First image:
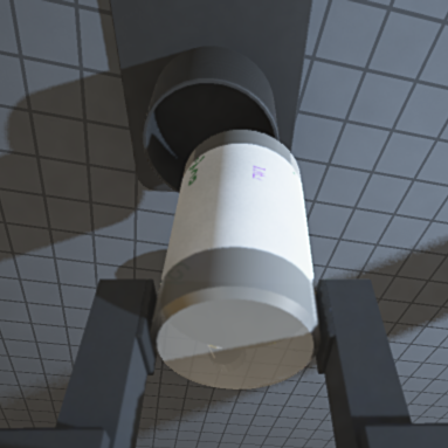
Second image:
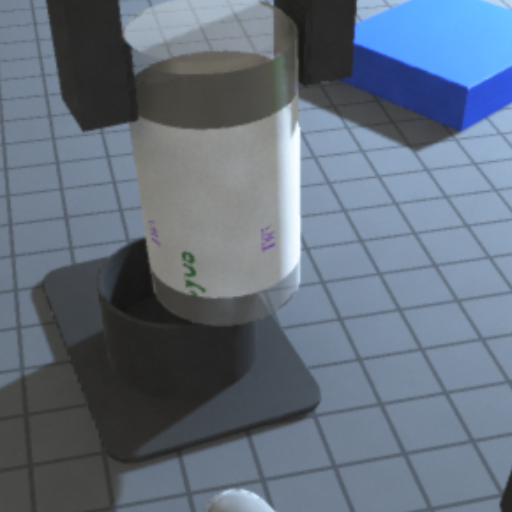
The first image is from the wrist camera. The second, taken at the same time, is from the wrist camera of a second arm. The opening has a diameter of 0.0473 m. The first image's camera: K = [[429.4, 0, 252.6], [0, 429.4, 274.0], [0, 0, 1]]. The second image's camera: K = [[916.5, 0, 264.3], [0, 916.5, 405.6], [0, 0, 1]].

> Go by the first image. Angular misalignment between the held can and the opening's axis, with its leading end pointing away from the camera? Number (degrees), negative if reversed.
1

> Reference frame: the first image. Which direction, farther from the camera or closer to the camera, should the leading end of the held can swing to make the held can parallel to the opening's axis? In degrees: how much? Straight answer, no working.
closer, 1°

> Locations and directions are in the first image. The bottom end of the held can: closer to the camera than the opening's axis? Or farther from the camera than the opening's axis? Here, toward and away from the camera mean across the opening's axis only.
farther

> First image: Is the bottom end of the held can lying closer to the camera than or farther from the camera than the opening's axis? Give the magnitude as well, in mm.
farther, 12.4 mm

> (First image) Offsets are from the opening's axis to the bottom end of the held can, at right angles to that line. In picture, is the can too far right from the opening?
Yes

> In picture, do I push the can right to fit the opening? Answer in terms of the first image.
No

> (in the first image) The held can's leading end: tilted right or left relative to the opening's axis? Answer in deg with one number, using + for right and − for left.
2

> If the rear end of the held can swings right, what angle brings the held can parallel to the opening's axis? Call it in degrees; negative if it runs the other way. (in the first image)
2
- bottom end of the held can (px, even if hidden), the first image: [242, 181]
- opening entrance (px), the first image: [211, 147]
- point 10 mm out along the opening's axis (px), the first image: [210, 162]
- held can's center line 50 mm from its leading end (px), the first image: [238, 273]
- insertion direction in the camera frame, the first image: [-0.02, -0.73, 0.68]
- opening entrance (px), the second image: [177, 275]
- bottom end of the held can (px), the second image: [227, 283]
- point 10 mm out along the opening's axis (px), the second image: [175, 249]
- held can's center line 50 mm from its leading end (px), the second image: [215, 131]
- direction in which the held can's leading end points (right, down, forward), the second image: [0.04, 0.71, 0.70]
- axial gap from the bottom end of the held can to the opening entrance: 2.3 mm
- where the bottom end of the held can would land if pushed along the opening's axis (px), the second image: [227, 289]
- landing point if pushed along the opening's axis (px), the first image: [242, 177]

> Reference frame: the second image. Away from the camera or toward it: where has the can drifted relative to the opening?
Toward it

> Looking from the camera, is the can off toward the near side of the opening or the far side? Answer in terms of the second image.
Near side
